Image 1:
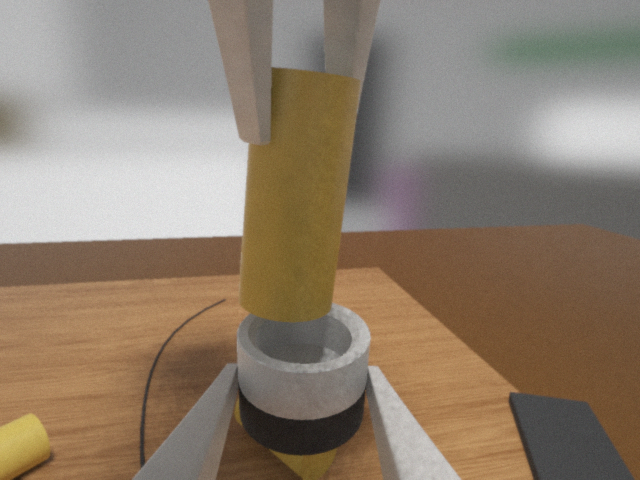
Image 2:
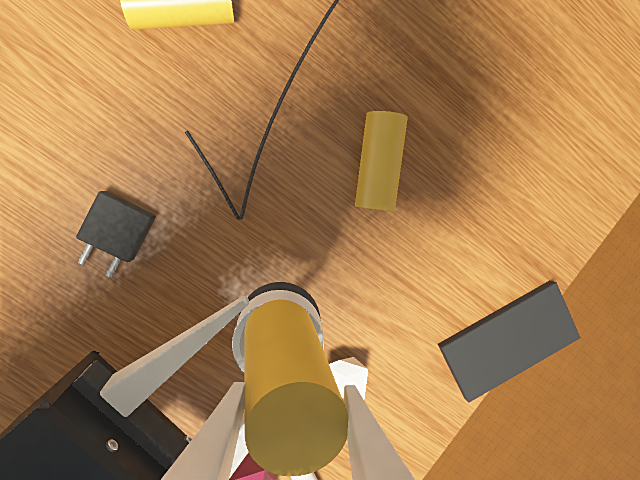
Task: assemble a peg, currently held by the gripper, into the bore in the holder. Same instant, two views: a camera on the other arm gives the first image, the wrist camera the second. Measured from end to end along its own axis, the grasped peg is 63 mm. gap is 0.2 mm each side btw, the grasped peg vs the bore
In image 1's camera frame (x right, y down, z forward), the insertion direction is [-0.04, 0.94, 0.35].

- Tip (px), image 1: [285, 300]
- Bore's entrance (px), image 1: [304, 329]
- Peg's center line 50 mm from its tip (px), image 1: [302, 128]
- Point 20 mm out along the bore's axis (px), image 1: [305, 266]
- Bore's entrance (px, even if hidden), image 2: [278, 345]
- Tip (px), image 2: [279, 332]
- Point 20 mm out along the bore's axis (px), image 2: [276, 368]
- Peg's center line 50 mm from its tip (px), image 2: [292, 401]
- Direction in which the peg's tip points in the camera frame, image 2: [-0.17, -0.20, 0.97]
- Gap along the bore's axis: 6.2 mm
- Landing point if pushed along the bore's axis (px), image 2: [279, 326]
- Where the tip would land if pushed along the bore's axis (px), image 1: [285, 318]
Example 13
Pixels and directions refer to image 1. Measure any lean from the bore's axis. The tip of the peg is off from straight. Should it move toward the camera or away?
away
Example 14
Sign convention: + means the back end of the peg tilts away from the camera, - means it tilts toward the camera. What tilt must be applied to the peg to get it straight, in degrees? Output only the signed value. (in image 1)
-4
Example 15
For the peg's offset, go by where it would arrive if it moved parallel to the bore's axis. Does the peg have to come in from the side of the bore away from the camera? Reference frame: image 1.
Yes
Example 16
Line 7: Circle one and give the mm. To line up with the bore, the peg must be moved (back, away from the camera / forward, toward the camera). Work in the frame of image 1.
Forward, toward the camera, 6.1 mm
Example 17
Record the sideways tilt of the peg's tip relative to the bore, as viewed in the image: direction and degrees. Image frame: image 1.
Left, 4°
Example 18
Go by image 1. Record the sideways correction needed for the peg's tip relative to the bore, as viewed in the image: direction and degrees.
Right, 4°
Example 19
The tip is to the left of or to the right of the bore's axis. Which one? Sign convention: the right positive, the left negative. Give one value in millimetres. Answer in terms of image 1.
-5.6
